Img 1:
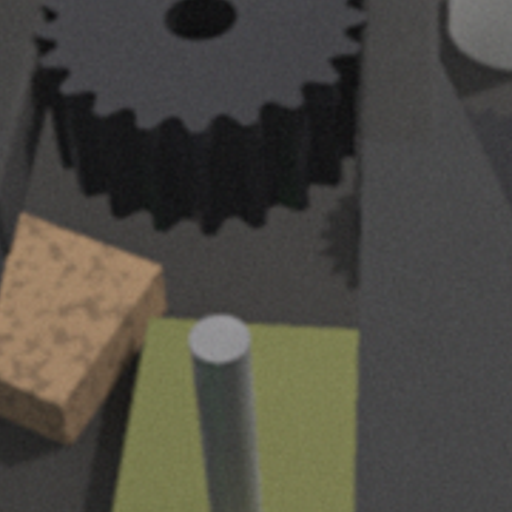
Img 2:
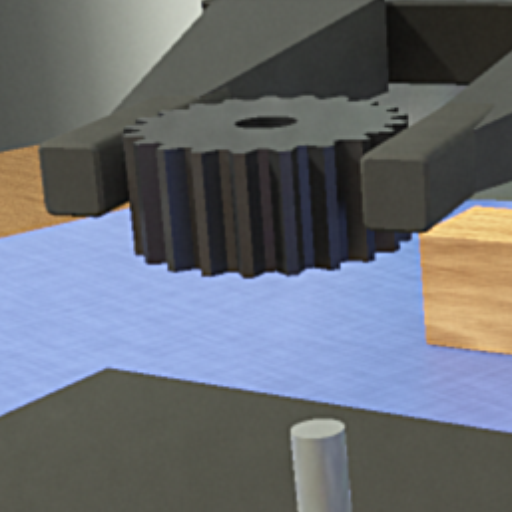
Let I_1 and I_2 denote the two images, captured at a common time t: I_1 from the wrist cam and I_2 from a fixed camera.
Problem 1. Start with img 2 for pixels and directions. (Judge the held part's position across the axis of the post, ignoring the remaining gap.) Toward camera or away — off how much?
6.8 mm toward the camera.
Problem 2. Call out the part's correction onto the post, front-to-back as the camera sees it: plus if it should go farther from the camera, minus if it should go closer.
+6.8 mm
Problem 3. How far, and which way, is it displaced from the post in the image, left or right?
2.9 mm left
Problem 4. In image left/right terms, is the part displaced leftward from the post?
Yes
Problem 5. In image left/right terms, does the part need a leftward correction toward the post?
No
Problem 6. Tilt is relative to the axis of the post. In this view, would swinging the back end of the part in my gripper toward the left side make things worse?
No
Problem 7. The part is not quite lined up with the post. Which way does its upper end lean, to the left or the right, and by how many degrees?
To the right, 2°
